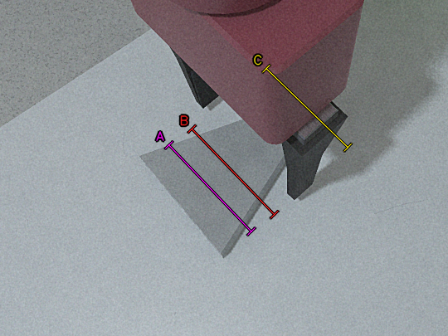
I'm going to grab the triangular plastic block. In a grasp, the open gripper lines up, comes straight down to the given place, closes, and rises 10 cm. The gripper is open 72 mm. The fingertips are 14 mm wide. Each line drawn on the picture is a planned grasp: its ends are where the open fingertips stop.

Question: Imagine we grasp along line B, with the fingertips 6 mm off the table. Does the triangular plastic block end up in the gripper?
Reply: Yes.
